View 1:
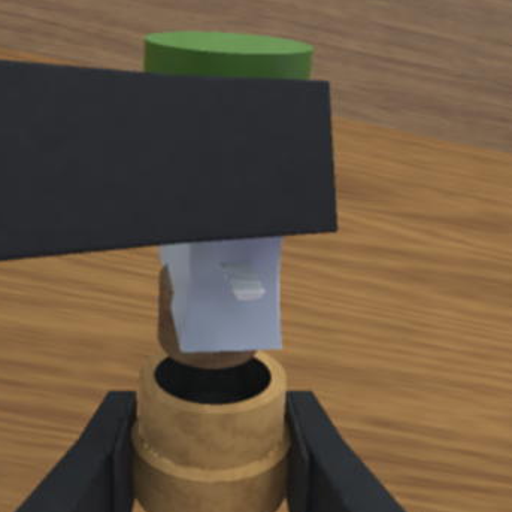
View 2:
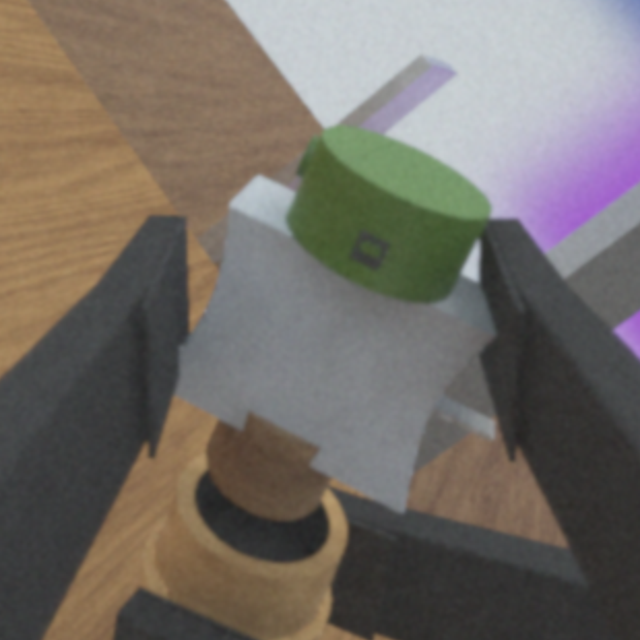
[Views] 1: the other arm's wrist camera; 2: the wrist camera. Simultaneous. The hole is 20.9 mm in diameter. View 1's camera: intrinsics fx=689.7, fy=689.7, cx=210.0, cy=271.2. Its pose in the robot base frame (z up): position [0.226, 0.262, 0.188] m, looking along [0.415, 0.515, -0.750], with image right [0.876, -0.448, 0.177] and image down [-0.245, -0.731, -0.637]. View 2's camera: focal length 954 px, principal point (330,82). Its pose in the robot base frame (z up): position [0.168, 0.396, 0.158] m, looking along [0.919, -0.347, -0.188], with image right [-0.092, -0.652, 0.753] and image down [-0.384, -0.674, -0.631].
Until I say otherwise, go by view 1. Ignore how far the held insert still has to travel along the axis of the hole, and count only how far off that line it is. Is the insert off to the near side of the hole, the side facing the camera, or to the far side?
far
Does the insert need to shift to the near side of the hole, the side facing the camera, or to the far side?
near
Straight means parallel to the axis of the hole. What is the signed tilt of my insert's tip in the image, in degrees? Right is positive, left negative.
-2°
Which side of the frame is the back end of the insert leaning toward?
Right
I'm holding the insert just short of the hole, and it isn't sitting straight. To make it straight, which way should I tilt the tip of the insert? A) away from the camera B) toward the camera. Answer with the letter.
B
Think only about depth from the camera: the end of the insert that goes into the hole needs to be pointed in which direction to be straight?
Toward the camera
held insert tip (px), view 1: (209,341)
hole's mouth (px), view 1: (212,373)
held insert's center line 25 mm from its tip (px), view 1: (217,208)
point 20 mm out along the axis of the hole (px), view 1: (215,268)
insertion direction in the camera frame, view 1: [-0.02, 0.94, 0.35]
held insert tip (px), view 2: (262,474)
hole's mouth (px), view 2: (263,507)
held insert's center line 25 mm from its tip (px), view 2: (330,330)
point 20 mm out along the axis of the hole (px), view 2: (305,392)
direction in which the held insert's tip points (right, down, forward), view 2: [-0.40, 0.89, 0.23]
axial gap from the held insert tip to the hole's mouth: 6 mm
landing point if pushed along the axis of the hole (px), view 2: (251,505)
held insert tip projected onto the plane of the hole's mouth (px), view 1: (208,369)
